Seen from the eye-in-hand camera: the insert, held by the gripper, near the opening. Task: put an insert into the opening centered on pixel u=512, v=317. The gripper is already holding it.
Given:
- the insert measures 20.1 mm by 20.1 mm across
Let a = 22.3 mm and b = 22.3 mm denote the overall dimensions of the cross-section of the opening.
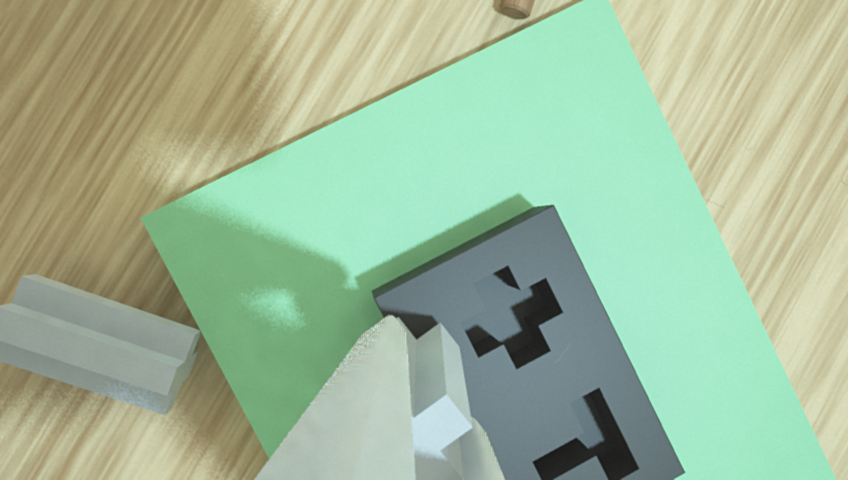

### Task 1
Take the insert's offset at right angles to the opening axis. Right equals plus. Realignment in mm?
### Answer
23.0 mm

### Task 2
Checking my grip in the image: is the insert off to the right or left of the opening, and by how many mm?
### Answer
Left, 23.0 mm

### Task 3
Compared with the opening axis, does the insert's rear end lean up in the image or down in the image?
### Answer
Down

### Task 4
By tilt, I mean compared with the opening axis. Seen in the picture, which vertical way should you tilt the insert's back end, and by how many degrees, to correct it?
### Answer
Up, 8°

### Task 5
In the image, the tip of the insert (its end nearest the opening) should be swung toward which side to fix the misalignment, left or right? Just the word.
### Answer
left

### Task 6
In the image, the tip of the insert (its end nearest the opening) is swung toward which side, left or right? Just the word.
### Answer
right

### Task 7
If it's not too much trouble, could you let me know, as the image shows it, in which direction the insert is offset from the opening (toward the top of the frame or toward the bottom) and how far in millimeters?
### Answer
Toward the bottom of the frame, 8.9 mm

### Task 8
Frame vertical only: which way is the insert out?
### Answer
Toward the bottom

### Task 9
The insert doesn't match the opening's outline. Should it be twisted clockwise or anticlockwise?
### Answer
clockwise

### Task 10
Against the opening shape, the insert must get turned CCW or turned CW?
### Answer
CW
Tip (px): [413, 361]
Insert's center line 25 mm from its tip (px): [411, 406]
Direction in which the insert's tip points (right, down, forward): [0.00, -0.16, 0.99]
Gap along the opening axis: 3.2 mm
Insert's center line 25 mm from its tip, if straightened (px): [425, 387]
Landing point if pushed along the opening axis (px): [412, 358]
